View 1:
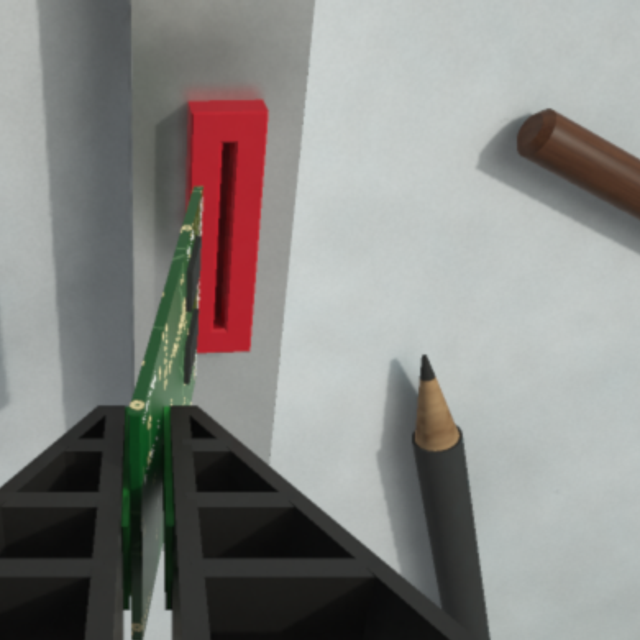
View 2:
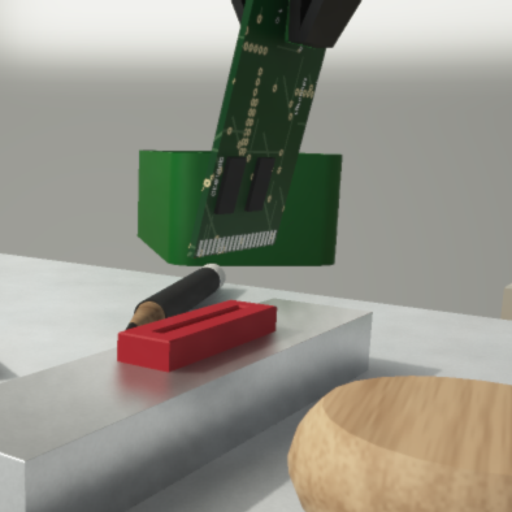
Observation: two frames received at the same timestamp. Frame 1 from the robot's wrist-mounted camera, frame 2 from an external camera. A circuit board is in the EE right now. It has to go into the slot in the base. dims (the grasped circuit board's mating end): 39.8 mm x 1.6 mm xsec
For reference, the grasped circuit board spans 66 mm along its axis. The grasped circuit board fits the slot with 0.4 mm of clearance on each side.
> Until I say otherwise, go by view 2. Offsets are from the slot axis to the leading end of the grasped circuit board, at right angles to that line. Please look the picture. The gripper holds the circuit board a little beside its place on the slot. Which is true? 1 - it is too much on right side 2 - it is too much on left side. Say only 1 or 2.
1
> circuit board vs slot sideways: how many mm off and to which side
7 mm, right
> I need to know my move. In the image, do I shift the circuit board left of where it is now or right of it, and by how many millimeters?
Left of it, 7 mm
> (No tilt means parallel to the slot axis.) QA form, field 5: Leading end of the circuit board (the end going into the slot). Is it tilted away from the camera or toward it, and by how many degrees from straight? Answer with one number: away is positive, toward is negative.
5.5°
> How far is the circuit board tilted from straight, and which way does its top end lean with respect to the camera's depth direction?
5.5 degrees, top end toward the camera
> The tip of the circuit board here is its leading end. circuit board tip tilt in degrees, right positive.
-11.0
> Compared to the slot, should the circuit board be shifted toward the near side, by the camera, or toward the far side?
Toward the far side, 3 mm.
